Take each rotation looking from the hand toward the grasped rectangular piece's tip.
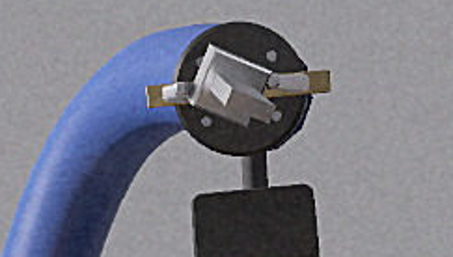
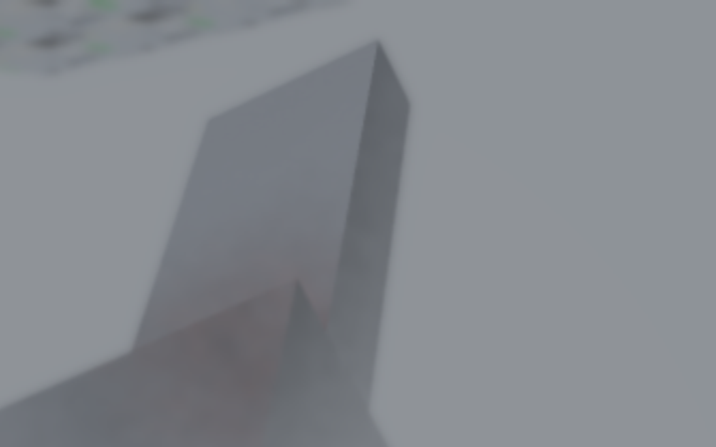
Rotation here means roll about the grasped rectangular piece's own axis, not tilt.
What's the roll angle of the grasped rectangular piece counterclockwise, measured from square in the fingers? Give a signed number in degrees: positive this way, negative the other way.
28
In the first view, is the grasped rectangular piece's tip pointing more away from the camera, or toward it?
Toward
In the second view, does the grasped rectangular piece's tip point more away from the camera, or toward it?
Away
